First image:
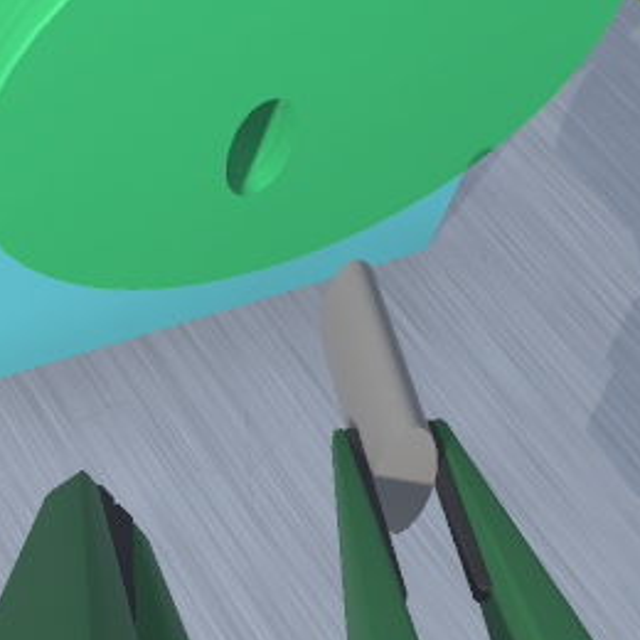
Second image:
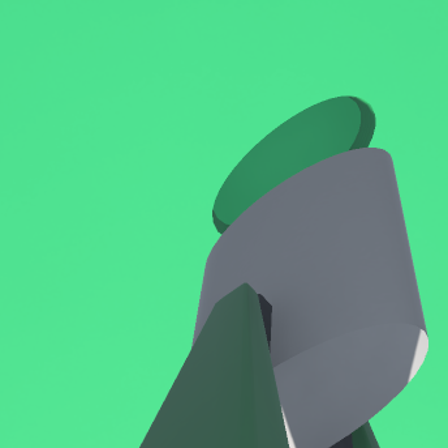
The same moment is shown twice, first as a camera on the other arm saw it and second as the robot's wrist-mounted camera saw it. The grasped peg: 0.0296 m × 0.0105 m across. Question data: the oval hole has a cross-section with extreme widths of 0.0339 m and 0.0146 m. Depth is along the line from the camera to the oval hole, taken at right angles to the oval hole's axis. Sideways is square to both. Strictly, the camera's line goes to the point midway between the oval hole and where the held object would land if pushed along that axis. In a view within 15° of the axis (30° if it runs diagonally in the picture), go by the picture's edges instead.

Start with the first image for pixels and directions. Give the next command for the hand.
Swing the grasped peg's back end 6 deg right and 20 deg away from the camera, pivoting on its leading end. Shift the grasped peg 4 mm away from the camera. Then guide it straight in.
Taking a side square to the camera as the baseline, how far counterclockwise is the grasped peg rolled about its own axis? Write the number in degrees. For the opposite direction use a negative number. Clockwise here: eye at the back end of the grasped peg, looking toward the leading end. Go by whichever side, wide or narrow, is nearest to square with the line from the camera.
-17
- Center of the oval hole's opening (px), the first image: (260, 149)
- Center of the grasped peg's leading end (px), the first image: (348, 316)
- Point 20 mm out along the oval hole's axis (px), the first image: (299, 230)
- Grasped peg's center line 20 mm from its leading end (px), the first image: (375, 400)
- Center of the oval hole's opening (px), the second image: (294, 168)
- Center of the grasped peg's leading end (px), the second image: (296, 219)
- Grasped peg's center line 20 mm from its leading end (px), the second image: (295, 306)
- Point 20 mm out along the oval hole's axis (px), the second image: (304, 179)
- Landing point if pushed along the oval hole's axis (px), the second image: (275, 185)
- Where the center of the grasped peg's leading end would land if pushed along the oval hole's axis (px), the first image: (261, 138)
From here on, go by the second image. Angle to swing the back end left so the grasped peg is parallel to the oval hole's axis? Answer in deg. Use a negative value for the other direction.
-5
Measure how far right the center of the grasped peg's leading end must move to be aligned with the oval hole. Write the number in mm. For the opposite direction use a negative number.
3
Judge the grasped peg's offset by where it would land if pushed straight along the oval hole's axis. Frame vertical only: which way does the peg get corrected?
Toward the top
